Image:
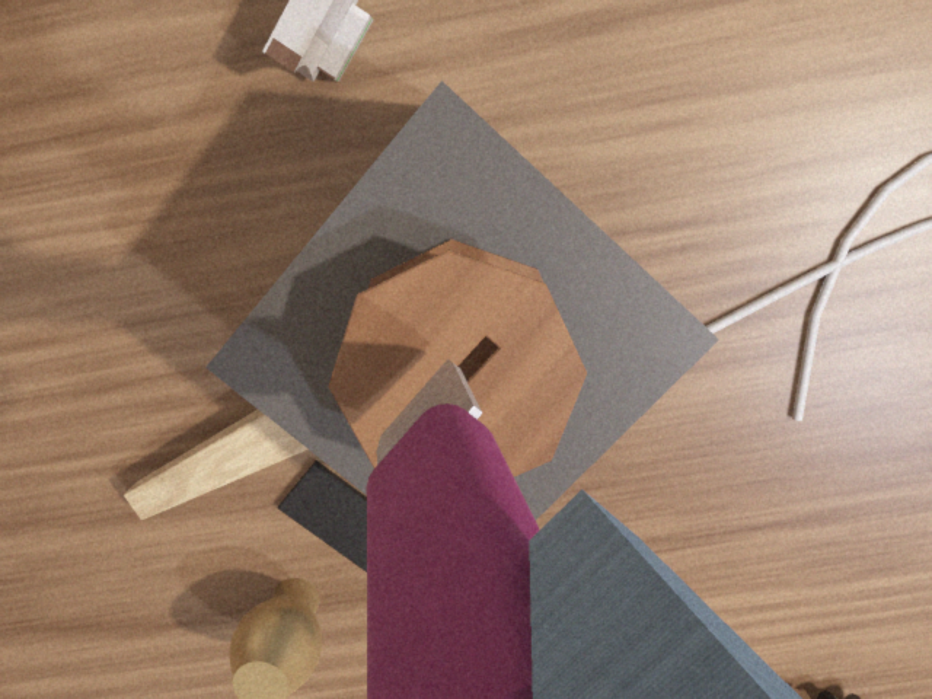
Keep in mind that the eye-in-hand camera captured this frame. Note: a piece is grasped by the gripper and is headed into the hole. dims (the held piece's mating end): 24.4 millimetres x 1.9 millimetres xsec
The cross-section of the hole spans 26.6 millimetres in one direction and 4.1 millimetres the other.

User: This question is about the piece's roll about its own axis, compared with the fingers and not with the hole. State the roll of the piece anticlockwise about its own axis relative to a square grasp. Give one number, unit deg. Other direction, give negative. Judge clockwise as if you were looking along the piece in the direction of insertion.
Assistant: 0
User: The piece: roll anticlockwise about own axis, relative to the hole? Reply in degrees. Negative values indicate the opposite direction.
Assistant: 0
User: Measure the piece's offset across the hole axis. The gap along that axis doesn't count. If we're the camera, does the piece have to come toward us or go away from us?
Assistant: toward us
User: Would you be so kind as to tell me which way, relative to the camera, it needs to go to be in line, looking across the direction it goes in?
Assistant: Toward the camera
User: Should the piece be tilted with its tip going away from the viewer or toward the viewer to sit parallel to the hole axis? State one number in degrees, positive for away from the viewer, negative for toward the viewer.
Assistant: -3
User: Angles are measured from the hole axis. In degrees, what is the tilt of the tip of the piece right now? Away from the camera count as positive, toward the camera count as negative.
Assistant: +3°
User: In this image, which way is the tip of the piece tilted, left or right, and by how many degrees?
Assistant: Left, 8 degrees
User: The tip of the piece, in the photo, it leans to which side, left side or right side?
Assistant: left
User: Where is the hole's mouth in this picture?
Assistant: [453, 384]
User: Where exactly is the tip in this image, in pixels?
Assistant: [415, 398]
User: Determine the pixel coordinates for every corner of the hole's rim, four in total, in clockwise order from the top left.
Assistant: [485, 336], [499, 348], [422, 430], [408, 419]
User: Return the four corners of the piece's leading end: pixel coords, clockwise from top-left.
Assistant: [447, 358], [451, 361], [383, 438], [380, 435]
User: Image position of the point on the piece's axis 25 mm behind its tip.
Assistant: [424, 438]
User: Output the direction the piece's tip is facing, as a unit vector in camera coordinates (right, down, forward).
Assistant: [-0.14, -0.23, 0.96]
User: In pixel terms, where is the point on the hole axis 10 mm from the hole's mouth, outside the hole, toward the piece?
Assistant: [451, 398]
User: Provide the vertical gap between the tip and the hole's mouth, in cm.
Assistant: 0.80 cm
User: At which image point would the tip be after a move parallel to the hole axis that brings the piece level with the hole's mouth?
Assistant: [418, 387]
